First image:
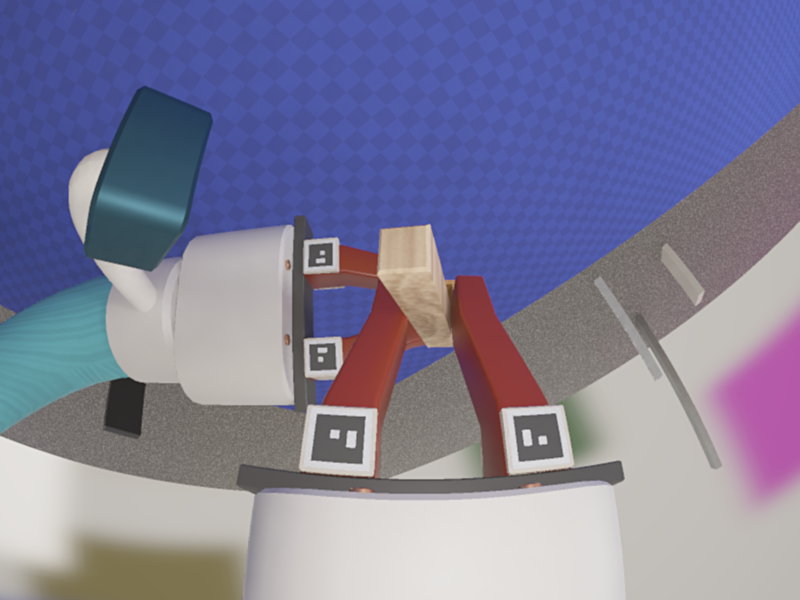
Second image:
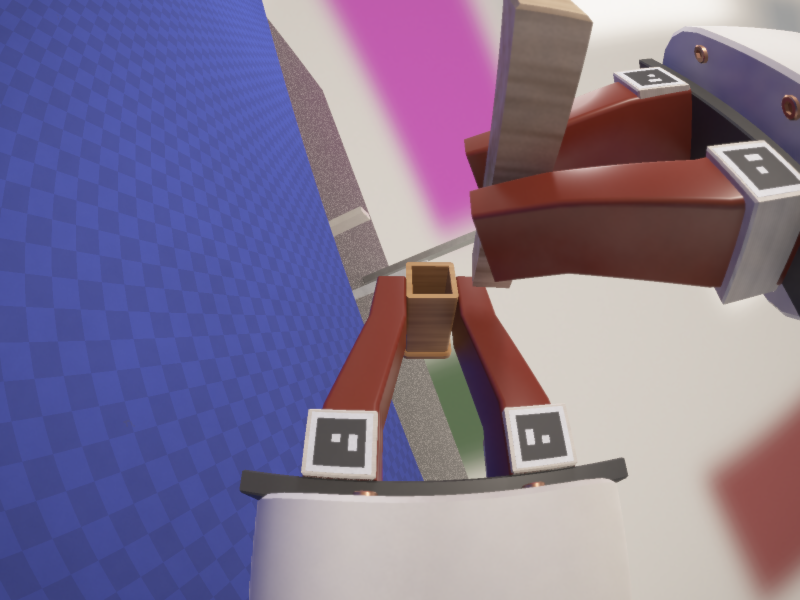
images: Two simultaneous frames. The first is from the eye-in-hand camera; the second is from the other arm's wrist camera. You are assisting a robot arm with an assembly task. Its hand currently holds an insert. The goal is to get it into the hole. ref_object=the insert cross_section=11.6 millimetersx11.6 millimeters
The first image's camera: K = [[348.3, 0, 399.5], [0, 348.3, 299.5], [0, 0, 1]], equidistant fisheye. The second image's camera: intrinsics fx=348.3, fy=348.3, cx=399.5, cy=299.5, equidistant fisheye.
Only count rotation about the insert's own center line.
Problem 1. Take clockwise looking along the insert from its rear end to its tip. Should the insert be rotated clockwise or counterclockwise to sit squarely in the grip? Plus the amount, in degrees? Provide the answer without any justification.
0 deg
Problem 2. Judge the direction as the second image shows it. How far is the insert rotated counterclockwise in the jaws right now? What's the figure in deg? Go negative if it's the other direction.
0
